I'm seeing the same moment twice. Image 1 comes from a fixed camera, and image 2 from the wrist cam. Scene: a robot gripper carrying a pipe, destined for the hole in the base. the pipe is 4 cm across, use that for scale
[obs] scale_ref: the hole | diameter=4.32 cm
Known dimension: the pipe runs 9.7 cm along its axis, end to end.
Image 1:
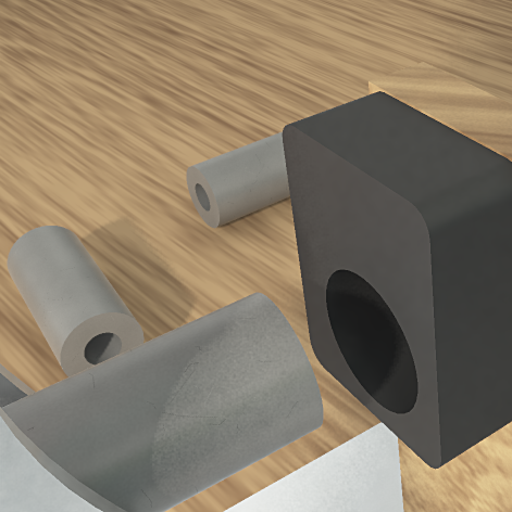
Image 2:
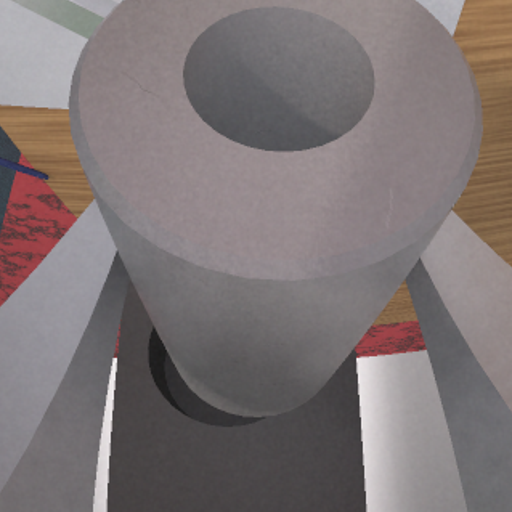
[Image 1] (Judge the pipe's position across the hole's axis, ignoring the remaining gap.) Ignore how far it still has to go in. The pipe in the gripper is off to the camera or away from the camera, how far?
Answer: Away from the camera, 6 mm.

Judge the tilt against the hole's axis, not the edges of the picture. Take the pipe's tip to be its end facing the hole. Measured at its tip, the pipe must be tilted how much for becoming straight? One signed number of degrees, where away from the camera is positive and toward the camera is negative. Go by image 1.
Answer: +3.6°

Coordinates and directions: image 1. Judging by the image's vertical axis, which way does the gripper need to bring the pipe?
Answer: Down

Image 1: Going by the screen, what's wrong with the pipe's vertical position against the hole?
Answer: It's high
